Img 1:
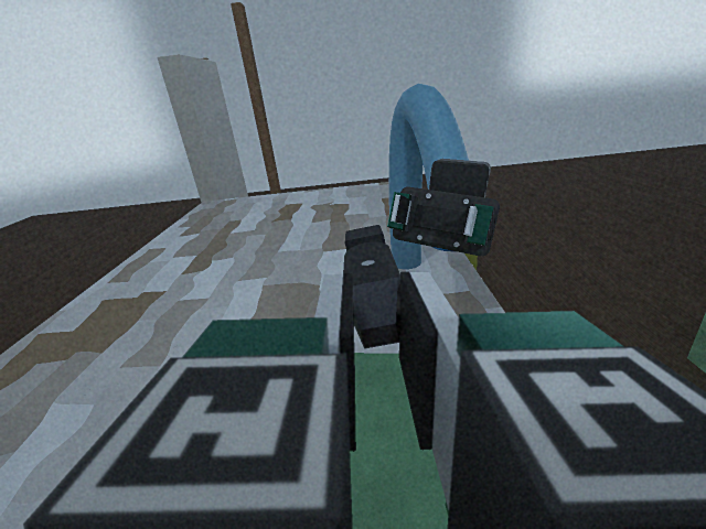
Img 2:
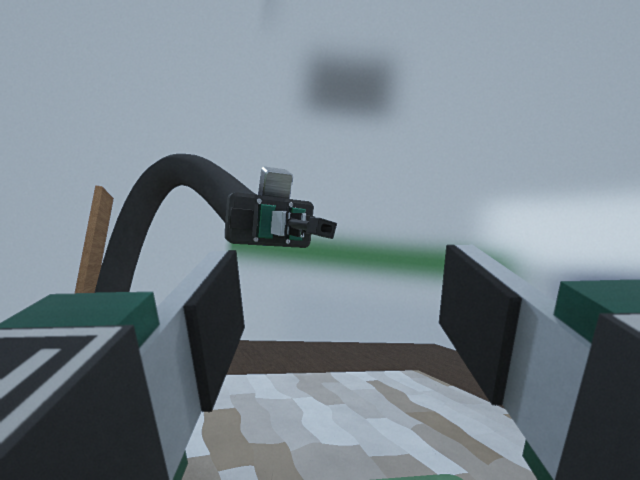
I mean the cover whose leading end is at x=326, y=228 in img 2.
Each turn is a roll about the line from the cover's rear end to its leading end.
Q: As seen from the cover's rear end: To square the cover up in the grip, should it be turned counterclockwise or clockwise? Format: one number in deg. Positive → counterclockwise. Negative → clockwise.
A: -10
